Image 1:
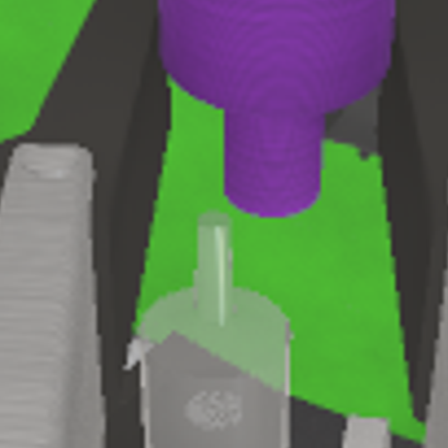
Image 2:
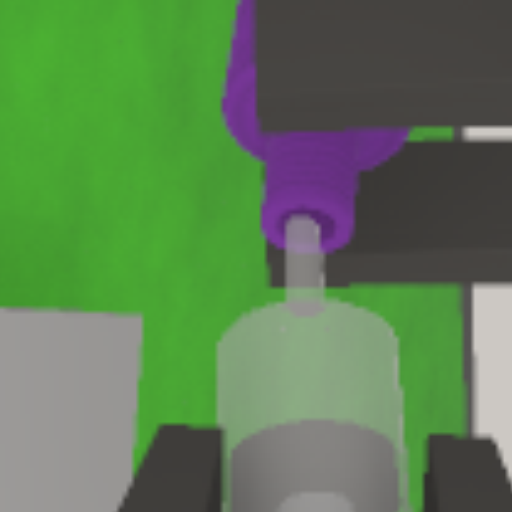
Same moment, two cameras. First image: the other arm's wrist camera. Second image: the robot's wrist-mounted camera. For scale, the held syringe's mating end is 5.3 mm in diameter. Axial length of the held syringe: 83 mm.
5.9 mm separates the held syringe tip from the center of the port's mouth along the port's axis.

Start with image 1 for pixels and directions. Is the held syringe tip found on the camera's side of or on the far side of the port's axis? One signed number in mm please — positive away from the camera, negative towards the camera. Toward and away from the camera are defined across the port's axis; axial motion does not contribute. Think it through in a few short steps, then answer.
Image 1: tip at [214, 220], port at [271, 186]
Image 2: tip at [301, 227], port at [306, 226]
Let g be the gap along the axis, d the offset away from image 1's camera, and s the offset to the right in image 1
s ≈ -7.3 mm
In image 1 it looks 4.6 mm out along the axis: 0.78 g - 0.62 d - 0.02 s = 4.6
In image 2 it looks -0.6 mm across the axis (right is positive): -1.0 d + 0.04 s = -0.6
Solving: g = 6.0 mm, d = 0.3 mm
Answer: 0.3

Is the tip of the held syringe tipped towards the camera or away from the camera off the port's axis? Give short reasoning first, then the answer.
Tip at [214, 220]
30 mm back along its center line: [215, 391]
If it were straight, that would be at [215, 375]
The difference has a component of 17.1 px towards the camera
At about 5.04 px/mm, that's 17.1 / 5.04 = 3.4 mm
Its back end leans asin(3.4 / 30) = 7° that way, so its tip points away from the camera
Answer: Away

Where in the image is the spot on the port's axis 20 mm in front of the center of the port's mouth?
[268, 299]

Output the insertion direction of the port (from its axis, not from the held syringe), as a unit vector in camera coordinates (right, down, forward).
[0.02, -0.85, -0.52]

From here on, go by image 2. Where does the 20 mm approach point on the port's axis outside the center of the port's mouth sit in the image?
[294, 352]

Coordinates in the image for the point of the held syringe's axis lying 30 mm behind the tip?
[311, 433]

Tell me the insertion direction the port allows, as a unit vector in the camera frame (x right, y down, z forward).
[0.07, -0.90, 0.43]

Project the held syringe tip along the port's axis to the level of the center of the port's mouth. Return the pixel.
[305, 191]

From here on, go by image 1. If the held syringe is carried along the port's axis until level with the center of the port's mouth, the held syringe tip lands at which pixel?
[213, 184]
